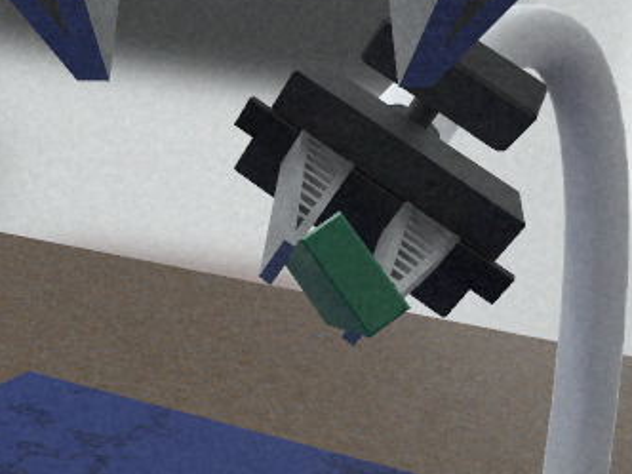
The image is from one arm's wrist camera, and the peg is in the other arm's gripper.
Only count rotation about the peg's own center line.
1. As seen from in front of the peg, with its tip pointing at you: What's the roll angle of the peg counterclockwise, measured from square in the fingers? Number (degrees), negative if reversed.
-19
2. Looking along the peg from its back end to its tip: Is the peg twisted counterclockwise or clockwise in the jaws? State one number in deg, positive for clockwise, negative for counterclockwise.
-19
